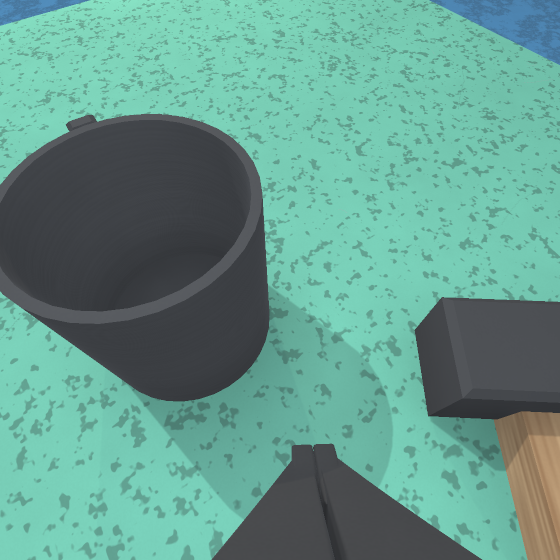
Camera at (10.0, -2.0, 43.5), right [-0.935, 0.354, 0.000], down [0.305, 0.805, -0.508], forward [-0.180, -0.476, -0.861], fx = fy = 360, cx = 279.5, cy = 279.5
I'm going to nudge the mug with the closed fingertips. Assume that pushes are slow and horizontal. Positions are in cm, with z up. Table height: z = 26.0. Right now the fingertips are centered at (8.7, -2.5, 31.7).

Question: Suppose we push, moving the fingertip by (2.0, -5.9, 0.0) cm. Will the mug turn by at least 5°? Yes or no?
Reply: No

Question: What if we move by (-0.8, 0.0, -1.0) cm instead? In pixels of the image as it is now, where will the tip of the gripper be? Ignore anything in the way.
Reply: (332, 449)

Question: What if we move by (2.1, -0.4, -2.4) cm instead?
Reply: (246, 472)

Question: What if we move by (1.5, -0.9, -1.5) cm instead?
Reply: (258, 449)

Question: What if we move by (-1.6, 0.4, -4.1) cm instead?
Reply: (345, 459)
